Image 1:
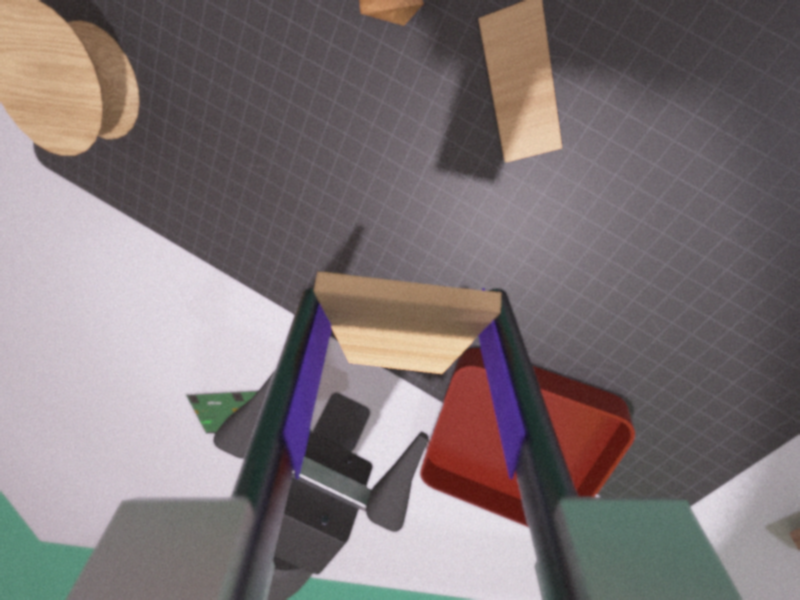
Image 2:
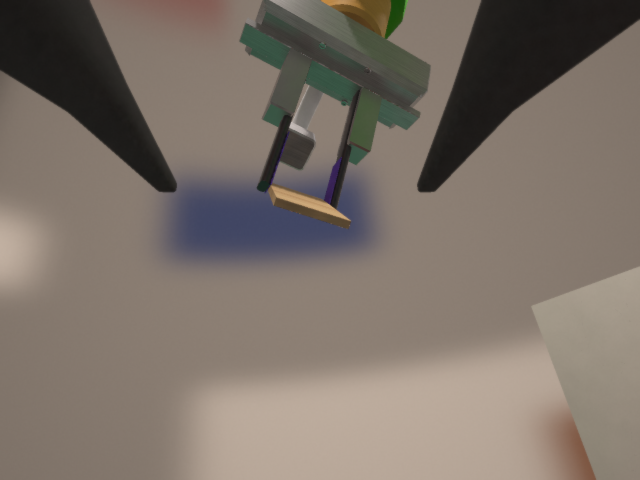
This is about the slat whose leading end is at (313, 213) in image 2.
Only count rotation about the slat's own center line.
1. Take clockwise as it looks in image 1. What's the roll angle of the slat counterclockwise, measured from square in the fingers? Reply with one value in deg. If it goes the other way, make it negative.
-6
